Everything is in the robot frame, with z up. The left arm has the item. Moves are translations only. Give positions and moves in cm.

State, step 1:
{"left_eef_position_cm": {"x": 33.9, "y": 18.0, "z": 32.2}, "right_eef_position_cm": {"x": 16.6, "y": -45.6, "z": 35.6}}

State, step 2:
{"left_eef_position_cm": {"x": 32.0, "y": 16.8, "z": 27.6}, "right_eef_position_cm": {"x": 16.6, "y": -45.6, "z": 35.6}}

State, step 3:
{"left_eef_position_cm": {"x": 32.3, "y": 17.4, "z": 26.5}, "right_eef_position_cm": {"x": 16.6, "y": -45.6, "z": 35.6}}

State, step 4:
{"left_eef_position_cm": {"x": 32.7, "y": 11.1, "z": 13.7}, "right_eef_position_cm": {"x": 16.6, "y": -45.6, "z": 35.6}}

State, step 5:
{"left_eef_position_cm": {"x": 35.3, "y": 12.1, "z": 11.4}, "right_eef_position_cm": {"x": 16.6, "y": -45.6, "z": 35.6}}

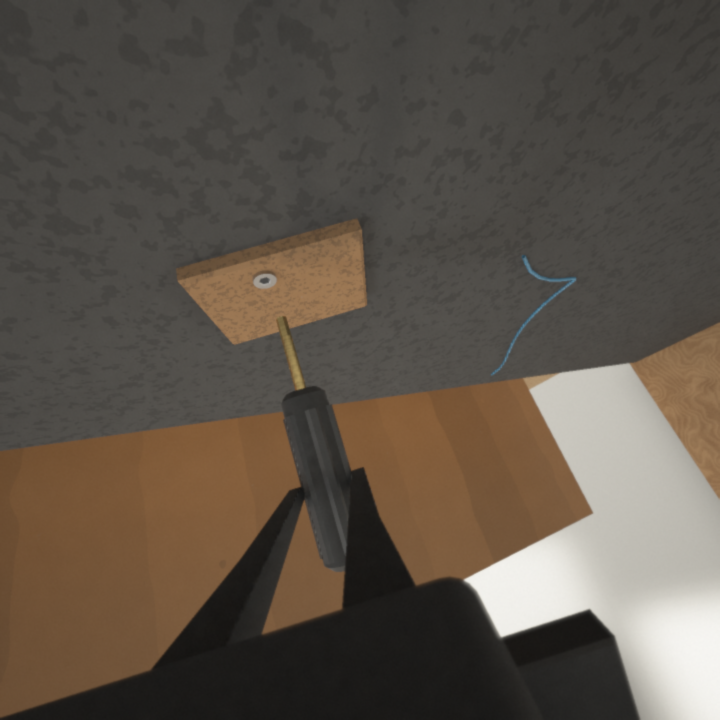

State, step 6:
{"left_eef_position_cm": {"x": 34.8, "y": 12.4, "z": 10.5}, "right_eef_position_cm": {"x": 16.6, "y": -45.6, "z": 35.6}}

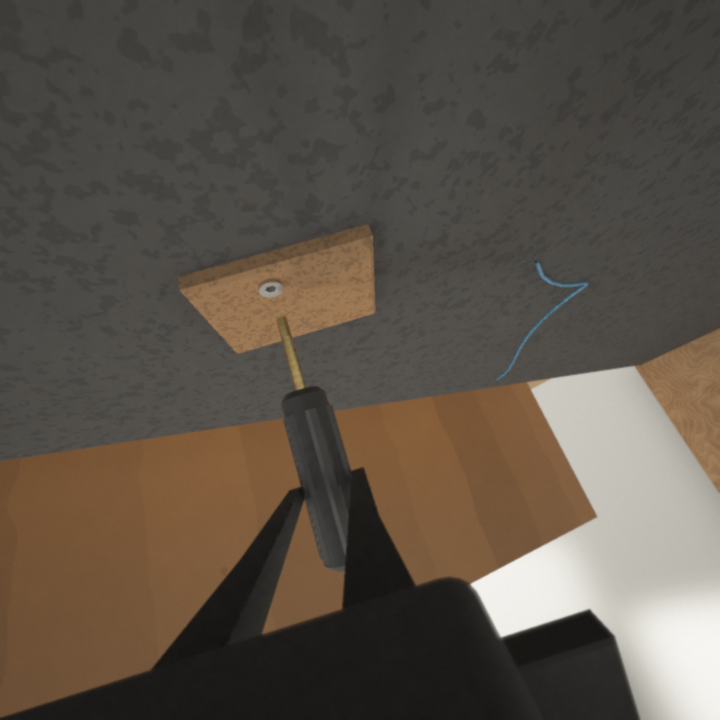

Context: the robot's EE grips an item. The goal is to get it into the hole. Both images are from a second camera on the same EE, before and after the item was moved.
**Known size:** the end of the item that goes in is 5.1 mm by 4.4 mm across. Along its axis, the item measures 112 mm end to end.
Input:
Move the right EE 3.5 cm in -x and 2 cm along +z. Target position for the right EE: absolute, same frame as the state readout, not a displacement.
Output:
{"x": 13.1, "y": -45.6, "z": 37.6}
